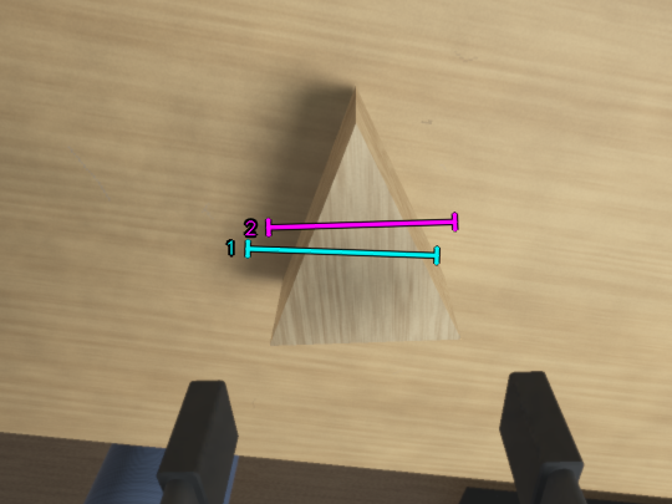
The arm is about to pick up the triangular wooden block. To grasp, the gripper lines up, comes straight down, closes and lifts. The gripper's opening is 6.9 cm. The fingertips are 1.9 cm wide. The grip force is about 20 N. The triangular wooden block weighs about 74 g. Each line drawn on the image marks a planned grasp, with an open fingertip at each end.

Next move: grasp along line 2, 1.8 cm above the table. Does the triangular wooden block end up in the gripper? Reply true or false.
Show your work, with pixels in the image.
Open fingertips: (268, 227) and (454, 221)
Way in: clear.
The fingers overlap it by 2.5 cm from their tips.
Width at the pads: 4.7 cm
Once gripped, the pads press on it about 25° from head-on.
Weight: about 74 g
Center of mass: (361, 250), 0.8 cm horizontally from the middle of where it's gripped
The pads can hold that.
Answer: true
